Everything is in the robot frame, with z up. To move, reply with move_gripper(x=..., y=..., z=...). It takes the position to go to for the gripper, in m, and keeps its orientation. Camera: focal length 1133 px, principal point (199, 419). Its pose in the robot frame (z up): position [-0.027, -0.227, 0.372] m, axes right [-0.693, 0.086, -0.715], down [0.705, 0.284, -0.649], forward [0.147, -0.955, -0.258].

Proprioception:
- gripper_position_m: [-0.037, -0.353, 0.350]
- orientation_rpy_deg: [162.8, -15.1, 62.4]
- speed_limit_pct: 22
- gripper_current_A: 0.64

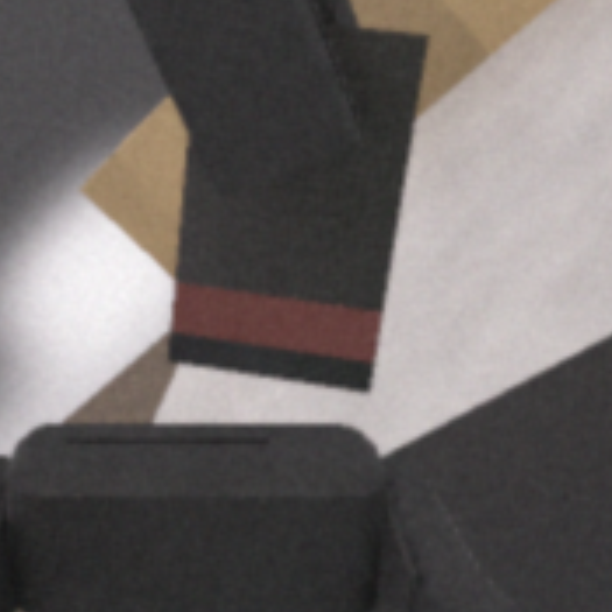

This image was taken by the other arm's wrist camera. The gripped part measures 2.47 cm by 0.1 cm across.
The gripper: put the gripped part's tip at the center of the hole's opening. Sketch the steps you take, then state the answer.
Now at [-0.037, -0.353, 0.350]
Move by [0.014, -0.002, 0.003]
x: -0.037 + 0.014 = -0.023
y: -0.353 - 0.002 = -0.355
z: 0.350 + 0.003 = 0.353
Final answer: move_gripper(x=-0.023, y=-0.355, z=0.353)
